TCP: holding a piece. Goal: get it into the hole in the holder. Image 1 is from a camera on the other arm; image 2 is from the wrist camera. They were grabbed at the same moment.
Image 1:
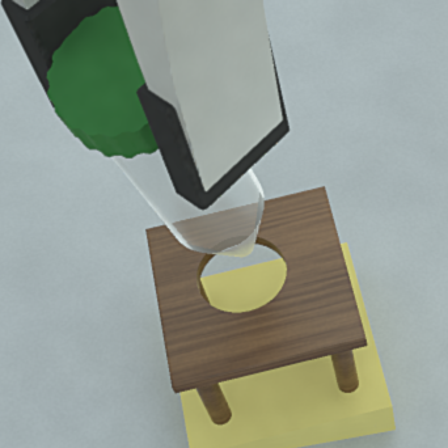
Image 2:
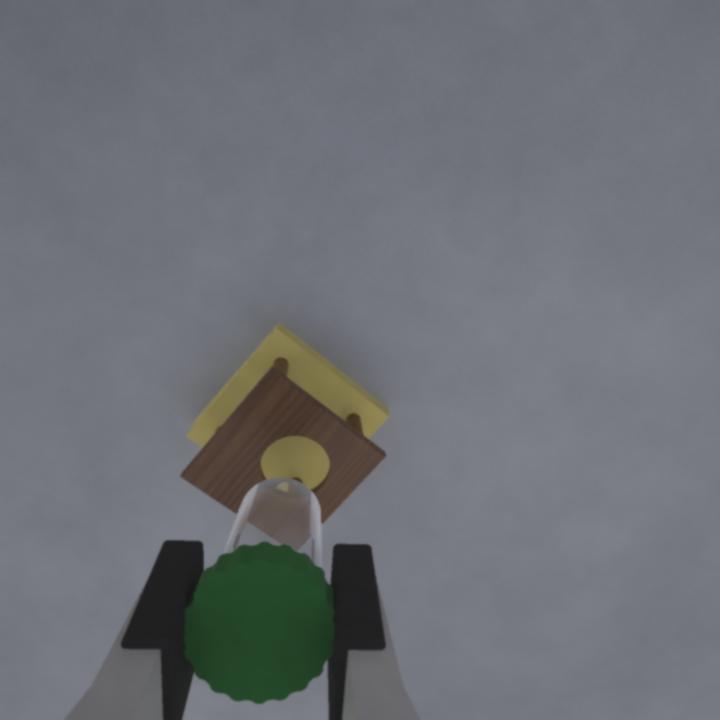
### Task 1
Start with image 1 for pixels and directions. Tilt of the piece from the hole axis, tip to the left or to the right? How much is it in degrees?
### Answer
8 degrees right
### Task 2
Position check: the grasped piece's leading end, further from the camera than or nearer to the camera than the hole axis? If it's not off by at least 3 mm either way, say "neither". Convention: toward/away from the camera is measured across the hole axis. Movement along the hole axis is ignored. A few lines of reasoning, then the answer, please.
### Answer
Image 1: tip at [242, 246], hole at [241, 273]
Image 2: tip at [284, 490], hole at [295, 467]
Let g be the gap along the axis, d the offset away from image 1's camera, and s the offset to the right in image 1
s ≈ 2.1 mm
In image 1 it looks 5.1 mm out along the axis: 0.57 g + 0.82 d - 0.01 s = 5.1
In image 2 it looks -2.3 mm across the axis (right is positive): 0.87 d - 0.49 s = -2.3
Solving: g = 11.1 mm, d = -1.5 mm
Final answer: neither
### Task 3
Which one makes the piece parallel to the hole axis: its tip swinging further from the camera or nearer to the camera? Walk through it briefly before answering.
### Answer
If it were straight, the piece would be seen about 36° from end-on
It's seen about 31° from end-on
Its back end leans 36 - 31 = 5° nearer to the camera, so its tip points further from the camera
Final answer: Nearer
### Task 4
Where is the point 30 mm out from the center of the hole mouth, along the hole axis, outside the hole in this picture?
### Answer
[211, 187]
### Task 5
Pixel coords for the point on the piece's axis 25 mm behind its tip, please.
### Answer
[202, 187]
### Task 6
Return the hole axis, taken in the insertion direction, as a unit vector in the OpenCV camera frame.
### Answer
[0.07, 0.46, 0.88]
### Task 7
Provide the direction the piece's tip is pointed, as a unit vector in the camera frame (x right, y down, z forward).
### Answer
[0.18, 0.32, 0.93]
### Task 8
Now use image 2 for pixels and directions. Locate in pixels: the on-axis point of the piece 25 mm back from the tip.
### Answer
[277, 530]
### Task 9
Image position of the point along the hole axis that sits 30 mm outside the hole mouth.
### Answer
[290, 530]
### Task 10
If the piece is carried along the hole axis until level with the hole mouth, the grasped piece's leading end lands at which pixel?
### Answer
[286, 470]
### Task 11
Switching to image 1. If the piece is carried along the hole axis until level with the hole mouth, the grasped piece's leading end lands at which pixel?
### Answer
[252, 275]
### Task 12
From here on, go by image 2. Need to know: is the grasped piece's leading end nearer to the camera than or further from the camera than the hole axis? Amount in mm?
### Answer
1.1 mm further
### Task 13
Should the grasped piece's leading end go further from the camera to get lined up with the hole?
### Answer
No
